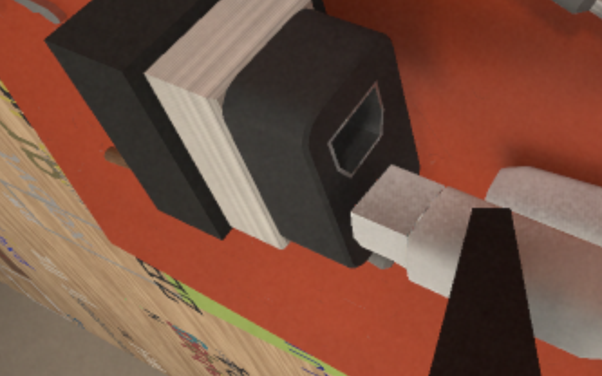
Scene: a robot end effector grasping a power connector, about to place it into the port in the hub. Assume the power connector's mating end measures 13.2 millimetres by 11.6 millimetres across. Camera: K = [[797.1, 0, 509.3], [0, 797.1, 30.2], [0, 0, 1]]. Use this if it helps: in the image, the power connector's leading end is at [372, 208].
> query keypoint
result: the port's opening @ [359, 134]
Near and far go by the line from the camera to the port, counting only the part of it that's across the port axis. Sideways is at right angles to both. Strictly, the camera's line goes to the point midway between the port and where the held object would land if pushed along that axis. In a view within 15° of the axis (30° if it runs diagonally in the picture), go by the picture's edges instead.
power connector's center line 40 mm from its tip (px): [568, 291]
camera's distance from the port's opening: 14.8 cm
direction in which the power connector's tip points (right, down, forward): [-0.90, -0.28, 0.34]
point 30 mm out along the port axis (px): [508, 192]
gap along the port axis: 3 mm
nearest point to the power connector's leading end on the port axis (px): [373, 139]
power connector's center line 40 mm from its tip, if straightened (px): [568, 291]
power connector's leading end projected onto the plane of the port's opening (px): [359, 202]
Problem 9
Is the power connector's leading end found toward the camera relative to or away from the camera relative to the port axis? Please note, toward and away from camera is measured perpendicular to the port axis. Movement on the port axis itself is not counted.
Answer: away
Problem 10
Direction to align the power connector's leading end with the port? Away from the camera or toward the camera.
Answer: toward
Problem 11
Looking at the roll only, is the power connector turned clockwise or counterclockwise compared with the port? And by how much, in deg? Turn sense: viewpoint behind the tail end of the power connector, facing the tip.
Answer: clockwise, 11 deg
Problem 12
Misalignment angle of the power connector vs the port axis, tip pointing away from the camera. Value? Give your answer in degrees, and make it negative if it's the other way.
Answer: 0
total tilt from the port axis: 0 deg
